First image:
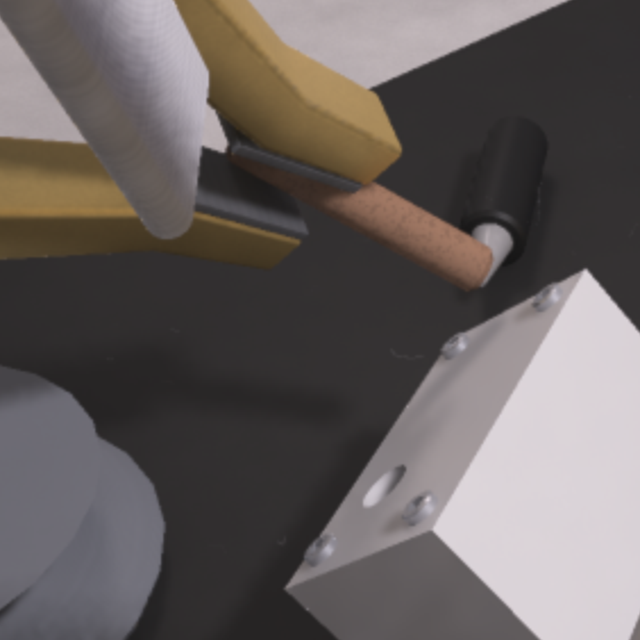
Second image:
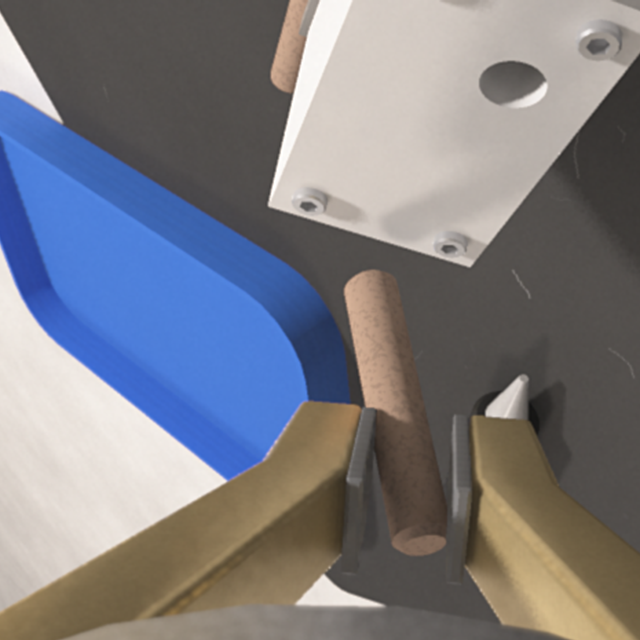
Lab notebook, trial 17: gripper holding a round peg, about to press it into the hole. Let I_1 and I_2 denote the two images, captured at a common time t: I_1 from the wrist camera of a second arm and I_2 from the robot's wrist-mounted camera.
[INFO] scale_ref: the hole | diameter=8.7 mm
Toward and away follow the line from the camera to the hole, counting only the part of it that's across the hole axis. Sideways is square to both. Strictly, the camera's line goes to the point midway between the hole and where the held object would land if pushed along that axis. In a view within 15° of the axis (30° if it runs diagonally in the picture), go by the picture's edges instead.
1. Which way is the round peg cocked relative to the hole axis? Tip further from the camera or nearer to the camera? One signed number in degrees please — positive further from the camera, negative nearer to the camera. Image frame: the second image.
+9
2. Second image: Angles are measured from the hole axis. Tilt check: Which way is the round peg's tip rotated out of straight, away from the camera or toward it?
The tip is rotated 9° away from the camera.
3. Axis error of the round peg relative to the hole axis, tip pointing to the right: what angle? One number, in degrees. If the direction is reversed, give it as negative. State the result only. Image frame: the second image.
-17
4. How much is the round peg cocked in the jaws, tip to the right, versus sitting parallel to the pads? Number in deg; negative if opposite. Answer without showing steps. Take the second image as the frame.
-15
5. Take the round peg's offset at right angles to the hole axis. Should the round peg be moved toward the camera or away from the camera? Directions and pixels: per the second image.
toward the camera
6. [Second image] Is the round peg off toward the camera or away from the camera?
away from the camera
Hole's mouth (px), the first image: (384, 485)
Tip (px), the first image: (484, 272)
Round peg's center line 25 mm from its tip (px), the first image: (352, 199)
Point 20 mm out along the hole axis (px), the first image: (292, 392)
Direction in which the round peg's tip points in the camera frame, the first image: [0.83, 0.44, 0.34]
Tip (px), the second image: (369, 282)
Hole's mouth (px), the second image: (512, 84)
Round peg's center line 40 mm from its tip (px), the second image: (415, 506)
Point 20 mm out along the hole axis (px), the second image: (497, 214)
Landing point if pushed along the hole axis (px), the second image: (376, 243)
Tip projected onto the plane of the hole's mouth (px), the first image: (512, 304)
